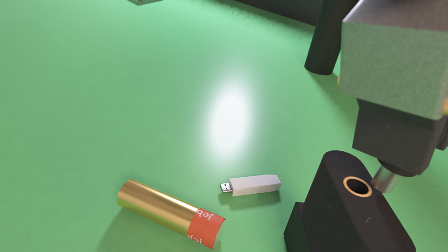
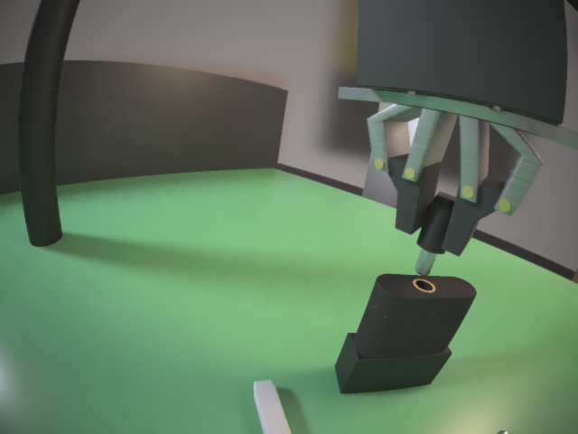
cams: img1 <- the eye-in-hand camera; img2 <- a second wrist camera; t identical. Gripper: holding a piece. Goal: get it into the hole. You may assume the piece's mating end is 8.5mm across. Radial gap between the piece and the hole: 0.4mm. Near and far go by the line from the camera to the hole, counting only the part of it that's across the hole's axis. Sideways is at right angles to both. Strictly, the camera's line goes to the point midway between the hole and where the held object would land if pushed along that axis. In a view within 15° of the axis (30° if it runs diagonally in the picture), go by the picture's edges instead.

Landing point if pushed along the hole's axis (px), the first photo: (378, 191)
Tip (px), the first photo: (380, 187)
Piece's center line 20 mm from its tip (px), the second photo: (434, 235)
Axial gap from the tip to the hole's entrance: 2.1 mm
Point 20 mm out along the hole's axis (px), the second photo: (439, 247)
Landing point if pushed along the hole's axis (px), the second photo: (419, 276)
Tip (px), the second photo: (421, 272)
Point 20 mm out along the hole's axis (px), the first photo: (377, 149)
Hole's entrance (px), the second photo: (424, 285)
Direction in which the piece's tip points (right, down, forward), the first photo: [-0.14, 0.81, 0.57]
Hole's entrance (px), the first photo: (357, 186)
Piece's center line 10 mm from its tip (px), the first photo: (391, 170)
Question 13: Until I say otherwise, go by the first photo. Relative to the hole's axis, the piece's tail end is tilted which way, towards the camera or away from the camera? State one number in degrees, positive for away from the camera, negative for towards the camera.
0
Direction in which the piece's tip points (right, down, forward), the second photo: [-0.17, 0.94, 0.31]
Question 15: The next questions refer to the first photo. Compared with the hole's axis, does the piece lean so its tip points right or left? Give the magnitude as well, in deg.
2 degrees left
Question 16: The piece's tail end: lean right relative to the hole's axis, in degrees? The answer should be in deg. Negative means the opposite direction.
2
